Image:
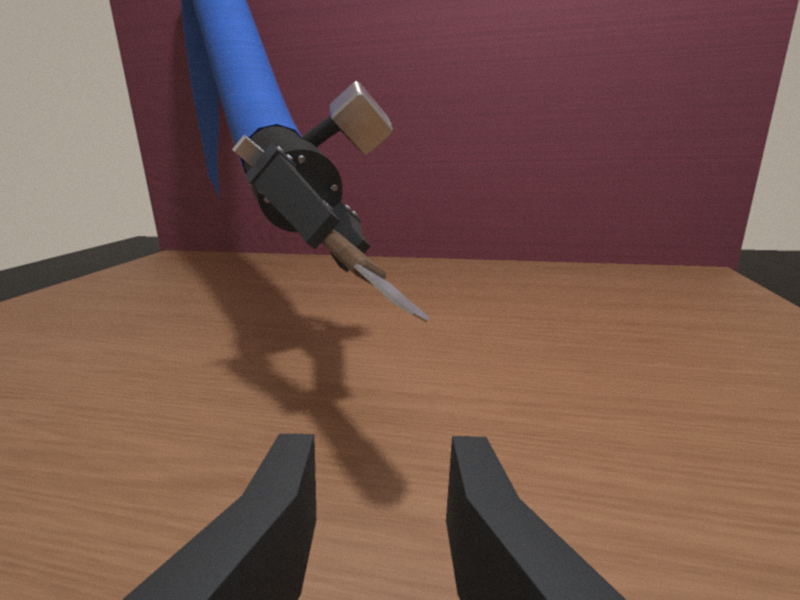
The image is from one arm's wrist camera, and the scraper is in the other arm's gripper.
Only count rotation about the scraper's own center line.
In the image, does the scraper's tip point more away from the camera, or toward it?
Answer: Toward

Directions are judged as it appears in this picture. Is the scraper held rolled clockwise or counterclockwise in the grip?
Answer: Counterclockwise

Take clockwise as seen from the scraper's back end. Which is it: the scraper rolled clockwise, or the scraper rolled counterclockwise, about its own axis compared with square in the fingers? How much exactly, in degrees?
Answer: Clockwise, 6°

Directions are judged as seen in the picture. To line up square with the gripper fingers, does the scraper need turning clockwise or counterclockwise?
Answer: Clockwise

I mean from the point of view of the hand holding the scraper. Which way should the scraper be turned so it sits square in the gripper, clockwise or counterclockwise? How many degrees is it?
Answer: Counterclockwise, 6°
